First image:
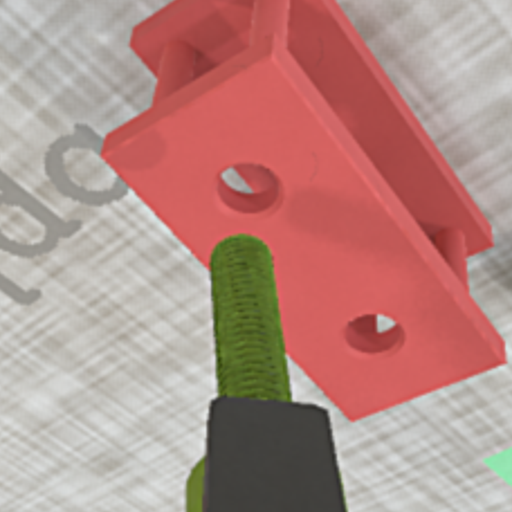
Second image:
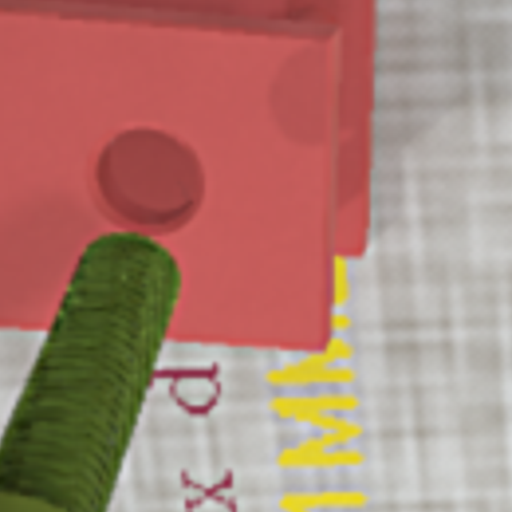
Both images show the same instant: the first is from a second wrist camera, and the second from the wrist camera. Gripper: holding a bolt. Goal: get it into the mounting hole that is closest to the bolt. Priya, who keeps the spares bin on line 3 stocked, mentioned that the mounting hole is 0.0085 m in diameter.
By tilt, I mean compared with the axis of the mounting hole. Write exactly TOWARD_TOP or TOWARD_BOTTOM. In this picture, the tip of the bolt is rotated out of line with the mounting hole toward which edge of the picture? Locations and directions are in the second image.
TOWARD_TOP
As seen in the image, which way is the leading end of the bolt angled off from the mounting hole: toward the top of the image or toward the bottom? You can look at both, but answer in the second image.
top
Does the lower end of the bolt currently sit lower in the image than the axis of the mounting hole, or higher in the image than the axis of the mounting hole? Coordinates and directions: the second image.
lower
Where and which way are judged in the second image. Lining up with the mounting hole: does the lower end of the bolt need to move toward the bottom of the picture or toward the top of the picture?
up
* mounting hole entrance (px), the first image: [247, 192]
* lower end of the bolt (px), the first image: [240, 259]
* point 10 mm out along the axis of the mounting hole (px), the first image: [242, 241]
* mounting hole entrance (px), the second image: [145, 179]
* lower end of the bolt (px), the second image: [130, 274]
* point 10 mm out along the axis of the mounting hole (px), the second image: [117, 212]
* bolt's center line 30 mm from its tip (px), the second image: [43, 501]
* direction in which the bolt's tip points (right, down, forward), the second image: [-0.04, -0.55, 0.83]
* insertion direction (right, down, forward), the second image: [-0.03, -0.39, 0.92]
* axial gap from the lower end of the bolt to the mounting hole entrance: 18 mm
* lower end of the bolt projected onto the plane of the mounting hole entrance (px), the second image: [178, 210]
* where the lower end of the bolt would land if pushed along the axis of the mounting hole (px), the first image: [250, 170]
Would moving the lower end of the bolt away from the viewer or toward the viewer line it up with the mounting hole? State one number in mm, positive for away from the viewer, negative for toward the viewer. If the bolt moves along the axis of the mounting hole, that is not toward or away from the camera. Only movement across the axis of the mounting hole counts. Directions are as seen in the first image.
+4
